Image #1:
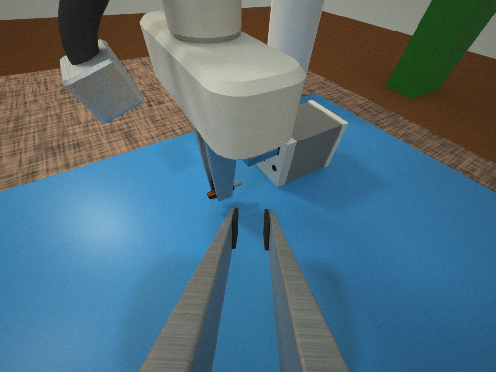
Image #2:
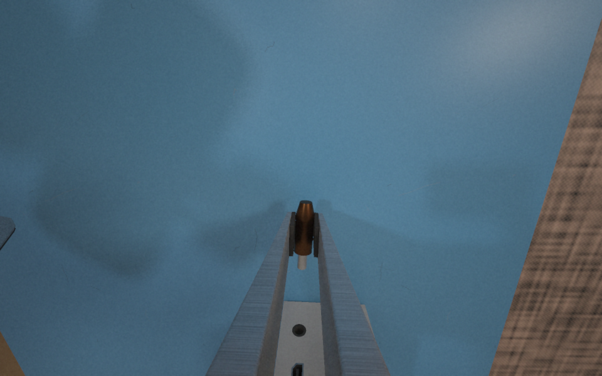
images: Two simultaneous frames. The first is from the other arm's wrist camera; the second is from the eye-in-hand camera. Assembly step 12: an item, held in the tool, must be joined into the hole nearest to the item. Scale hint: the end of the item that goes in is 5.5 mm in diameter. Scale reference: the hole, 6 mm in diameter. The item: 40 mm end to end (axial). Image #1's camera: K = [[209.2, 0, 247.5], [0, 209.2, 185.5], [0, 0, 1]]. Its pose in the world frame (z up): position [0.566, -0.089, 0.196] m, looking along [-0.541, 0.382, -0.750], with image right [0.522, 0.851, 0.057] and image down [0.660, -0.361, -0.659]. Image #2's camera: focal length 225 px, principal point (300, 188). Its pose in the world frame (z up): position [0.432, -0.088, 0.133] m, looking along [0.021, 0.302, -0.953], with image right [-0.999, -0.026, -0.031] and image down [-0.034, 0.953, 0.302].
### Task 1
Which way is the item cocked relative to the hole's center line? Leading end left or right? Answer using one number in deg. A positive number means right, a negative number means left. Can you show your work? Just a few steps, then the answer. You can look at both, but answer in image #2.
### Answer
Leading end at (301, 268)
30 mm back along its center line: (304, 219)
If it were straight, that would be at (303, 220)
The difference has a component of 1.6 px right
At about 1.85 px/mm, that's 1.6 / 1.85 = 0.9 mm
Its back end leans asin(0.9 / 30) = 2° that way, so its leading end points left
So: -2

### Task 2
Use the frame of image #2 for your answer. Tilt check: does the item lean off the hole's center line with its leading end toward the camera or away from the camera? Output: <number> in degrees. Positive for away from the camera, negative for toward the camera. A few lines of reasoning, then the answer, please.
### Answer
Leading end at (301, 268)
30 mm back along its center line: (304, 219)
If it were straight, that would be at (303, 220)
The difference has a component of 1.6 px away from the camera
At about 0.81 px/mm, that's 1.6 / 0.81 = 2.0 mm
Its back end leans asin(2.0 / 30) = 4° that way, so its leading end points toward the camera
So: -4

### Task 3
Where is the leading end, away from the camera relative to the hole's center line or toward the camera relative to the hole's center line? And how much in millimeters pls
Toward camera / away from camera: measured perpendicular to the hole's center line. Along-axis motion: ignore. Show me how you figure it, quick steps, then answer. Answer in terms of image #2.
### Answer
Image #2: leading end at (301, 268), hole at (299, 330)
Image #1: leading end at (241, 182), hole at (274, 168)
Let g be the gap along the axis, d the offset away from image #2's camera, and s the offset to the right in image #2
s ≈ 0.4 mm
In image #2 it looks 30.2 mm out along the axis: 0.64 g + 0.76 d = 30.2
In image #1 it looks 0.6 mm across the axis (down is positive): 0.62 d - 0.79 s = 0.6
Solving: g = 45.4 mm, d = 1.5 mm
So: 1.5 mm away

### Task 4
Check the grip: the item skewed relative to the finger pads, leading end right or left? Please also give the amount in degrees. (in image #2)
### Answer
2 degrees left

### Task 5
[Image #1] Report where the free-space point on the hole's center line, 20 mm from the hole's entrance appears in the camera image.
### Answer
(260, 173)

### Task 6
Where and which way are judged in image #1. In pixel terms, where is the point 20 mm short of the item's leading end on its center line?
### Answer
(225, 189)

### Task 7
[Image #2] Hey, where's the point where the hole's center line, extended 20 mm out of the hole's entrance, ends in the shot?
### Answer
(299, 305)

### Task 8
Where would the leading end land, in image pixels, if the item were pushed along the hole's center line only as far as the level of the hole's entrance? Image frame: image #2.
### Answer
(299, 328)

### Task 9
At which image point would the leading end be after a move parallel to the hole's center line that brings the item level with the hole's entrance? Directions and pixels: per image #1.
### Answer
(273, 168)

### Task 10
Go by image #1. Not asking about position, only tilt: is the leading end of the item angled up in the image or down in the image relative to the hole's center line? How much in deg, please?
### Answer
1 degree up

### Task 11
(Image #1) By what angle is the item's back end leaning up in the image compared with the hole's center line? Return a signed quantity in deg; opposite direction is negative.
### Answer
-1
